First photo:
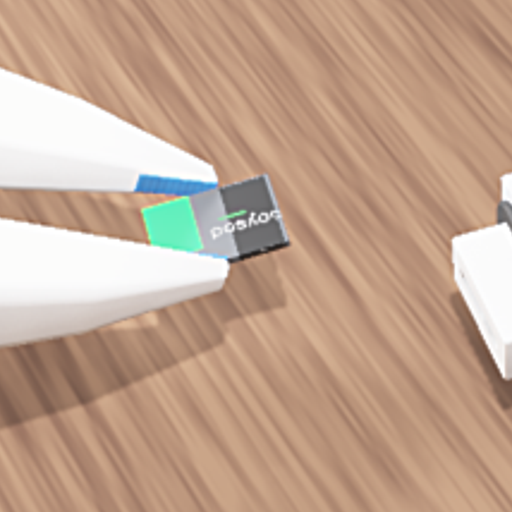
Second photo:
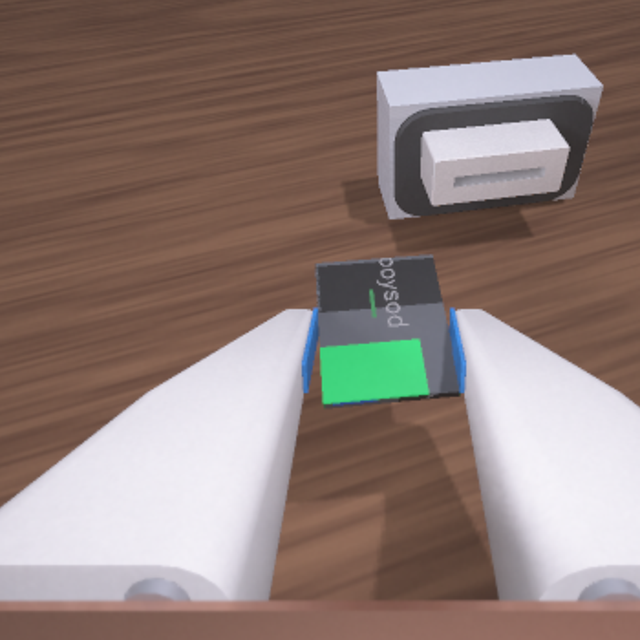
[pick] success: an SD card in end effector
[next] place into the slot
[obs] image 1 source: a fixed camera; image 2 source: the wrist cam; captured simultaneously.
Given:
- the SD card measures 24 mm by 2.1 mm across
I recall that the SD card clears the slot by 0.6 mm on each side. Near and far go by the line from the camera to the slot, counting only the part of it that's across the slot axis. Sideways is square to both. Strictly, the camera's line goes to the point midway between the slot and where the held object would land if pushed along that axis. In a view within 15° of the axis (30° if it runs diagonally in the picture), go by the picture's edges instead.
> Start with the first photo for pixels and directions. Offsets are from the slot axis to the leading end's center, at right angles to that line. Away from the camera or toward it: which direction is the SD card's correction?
Toward the camera.

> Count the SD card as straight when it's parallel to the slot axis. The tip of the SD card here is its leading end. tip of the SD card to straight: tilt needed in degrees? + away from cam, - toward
+7°

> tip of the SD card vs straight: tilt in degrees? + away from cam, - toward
-7°

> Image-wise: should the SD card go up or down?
Down

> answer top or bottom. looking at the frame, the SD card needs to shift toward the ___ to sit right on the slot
bottom

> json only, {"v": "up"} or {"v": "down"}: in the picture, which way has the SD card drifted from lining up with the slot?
{"v": "up"}
